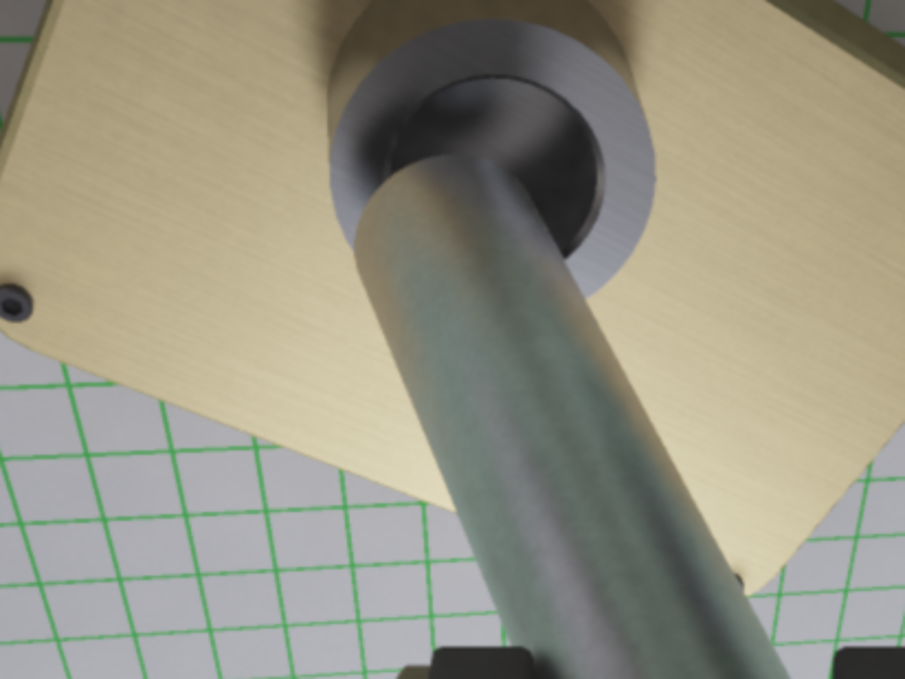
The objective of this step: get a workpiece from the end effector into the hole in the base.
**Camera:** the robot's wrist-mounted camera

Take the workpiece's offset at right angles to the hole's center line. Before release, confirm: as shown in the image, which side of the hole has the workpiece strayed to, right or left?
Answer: Left
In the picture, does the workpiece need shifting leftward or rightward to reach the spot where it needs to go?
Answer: It needs shifting rightward.
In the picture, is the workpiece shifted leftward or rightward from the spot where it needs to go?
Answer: It's shifted leftward.
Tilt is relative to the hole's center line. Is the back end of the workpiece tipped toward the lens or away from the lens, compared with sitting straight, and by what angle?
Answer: Away from the lens, 4.1°
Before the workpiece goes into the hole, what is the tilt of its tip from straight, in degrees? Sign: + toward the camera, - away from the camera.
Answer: +4.1°
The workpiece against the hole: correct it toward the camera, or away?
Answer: toward the camera
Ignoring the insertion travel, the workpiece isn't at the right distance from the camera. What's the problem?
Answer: It's too far from the camera.
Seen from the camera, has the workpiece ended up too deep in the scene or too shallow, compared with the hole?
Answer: Too deep
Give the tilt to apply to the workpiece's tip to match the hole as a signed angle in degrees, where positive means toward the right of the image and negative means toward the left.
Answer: +10.8°
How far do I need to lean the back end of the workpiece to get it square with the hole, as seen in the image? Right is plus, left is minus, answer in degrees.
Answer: -10.8°
